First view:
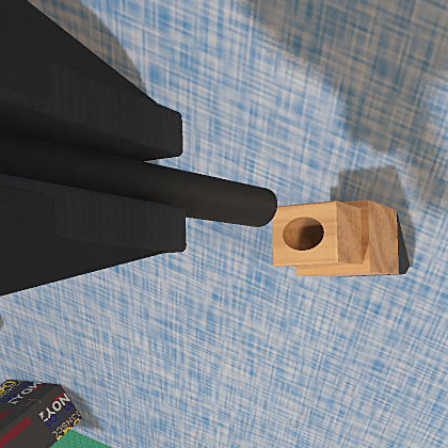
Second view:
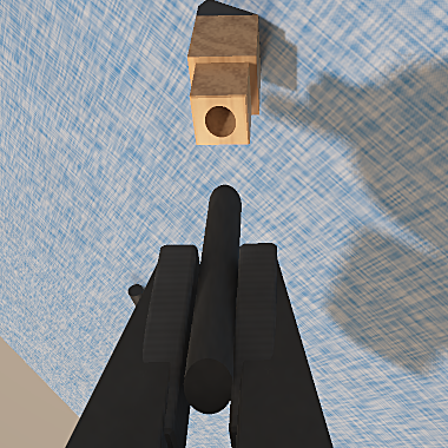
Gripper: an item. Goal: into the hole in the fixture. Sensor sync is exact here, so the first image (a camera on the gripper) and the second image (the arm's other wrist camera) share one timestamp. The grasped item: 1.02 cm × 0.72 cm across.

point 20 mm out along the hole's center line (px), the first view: (243, 223)
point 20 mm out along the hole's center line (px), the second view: (212, 189)

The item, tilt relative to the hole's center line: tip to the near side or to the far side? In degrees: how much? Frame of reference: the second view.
far side, 18°

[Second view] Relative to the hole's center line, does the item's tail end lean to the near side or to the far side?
near side
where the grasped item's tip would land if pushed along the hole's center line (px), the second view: (231, 134)
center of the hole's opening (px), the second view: (220, 121)
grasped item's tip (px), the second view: (225, 205)
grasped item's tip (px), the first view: (259, 207)
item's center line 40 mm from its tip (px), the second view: (210, 370)

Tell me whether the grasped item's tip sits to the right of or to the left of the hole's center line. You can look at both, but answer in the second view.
right

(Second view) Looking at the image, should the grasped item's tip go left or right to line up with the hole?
left
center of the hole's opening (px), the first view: (303, 233)
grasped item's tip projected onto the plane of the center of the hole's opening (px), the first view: (319, 221)
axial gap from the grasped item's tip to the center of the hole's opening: 20.9 mm

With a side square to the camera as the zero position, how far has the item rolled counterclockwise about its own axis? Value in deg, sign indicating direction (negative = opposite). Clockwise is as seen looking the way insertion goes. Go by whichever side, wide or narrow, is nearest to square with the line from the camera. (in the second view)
7

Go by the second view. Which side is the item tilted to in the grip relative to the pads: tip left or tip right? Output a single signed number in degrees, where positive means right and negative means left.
-2

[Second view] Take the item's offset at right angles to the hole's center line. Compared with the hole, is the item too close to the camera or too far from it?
Too far

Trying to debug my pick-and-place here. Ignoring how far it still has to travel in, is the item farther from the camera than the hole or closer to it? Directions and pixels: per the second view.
Farther
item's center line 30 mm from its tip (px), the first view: (67, 173)

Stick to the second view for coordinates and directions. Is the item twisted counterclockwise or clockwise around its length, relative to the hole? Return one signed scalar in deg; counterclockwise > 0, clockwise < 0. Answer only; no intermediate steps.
0
